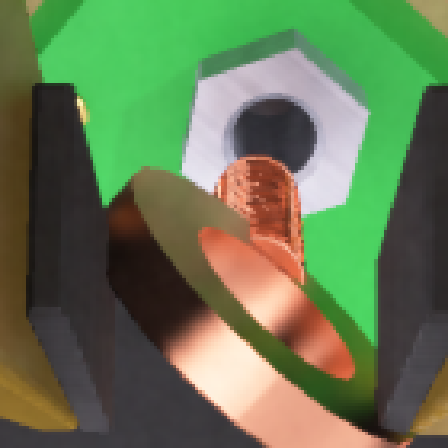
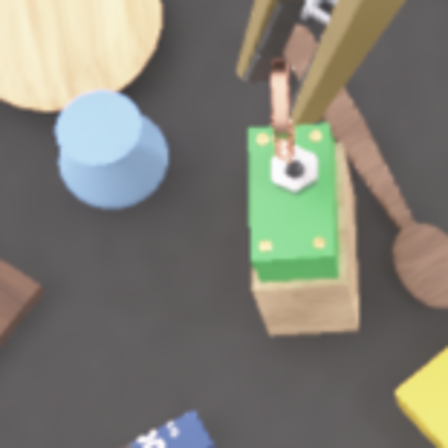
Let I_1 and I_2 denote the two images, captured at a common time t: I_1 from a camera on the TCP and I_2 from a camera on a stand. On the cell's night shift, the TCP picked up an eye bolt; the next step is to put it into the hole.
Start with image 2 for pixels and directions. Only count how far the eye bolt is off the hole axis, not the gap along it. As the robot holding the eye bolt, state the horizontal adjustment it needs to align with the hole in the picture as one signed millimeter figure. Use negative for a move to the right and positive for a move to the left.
-1.9 mm
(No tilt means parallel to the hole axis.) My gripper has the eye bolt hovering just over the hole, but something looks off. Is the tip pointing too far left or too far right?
Too far left.
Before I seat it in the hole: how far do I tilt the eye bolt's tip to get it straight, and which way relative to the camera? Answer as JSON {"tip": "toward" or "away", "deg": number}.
{"tip": "away", "deg": 5}
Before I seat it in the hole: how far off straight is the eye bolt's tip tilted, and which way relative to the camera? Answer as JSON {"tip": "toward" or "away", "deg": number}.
{"tip": "toward", "deg": 5}
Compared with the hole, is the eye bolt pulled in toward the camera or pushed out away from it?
Pushed out
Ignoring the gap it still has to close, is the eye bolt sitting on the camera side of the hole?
No
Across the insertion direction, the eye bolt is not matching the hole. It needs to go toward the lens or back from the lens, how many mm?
Toward the lens, 1.1 mm.
